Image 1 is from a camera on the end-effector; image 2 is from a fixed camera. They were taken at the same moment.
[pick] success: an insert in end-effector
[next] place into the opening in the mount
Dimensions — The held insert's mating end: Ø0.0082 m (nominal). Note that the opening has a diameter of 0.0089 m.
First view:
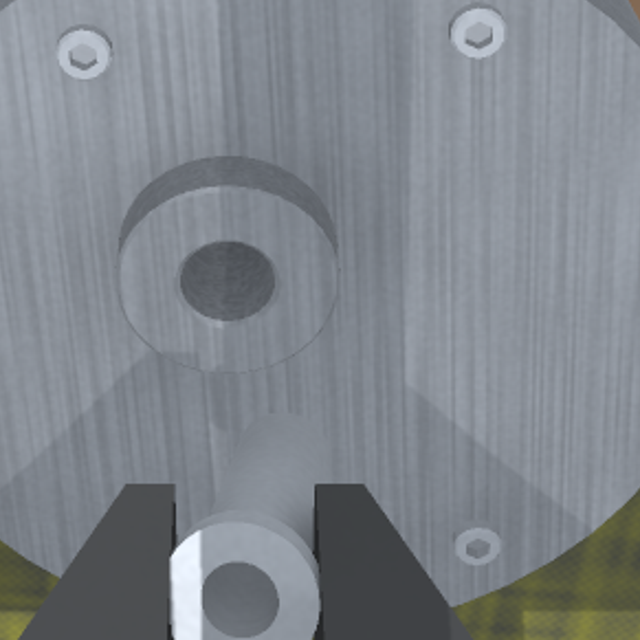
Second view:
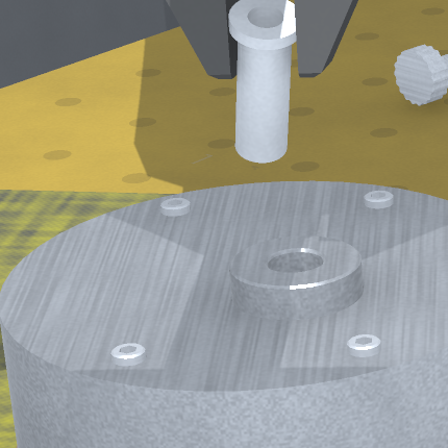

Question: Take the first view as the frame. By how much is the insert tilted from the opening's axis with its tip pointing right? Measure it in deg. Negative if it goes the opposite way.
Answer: 8
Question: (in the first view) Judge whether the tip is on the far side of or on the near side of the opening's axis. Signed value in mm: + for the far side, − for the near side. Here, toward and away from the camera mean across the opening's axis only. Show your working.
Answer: The first view: tip at (284, 459), opening at (227, 285)
The second view: tip at (261, 146), opening at (295, 260)
Let g be the gap along the axis, d the offset away from the first view's camera, and s the offset to the right in the first view
s ≈ 4.8 mm
In the first view it looks 14.4 mm out along the axis: 0.57 g + 0.82 d - 0.02 s = 14.4
In the second view it looks 18.4 mm out along the axis: 0.92 g + 0.38 d + 0.06 s = 18.4
Solving: g = 17.4 mm, d = 5.6 mm
Final answer: 5.6
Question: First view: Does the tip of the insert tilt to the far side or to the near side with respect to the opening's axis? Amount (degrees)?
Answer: far side, 19°
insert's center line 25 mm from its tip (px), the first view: (240, 597)
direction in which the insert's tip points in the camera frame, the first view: [0.15, -0.08, 0.99]
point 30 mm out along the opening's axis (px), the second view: (281, 80)
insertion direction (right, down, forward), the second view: [0.03, 0.91, 0.41]
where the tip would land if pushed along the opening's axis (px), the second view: (269, 247)
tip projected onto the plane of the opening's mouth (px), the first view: (279, 334)
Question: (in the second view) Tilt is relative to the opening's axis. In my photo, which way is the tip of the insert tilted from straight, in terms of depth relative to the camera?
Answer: Away from the camera
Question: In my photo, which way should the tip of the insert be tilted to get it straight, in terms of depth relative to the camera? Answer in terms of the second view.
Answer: Toward the camera
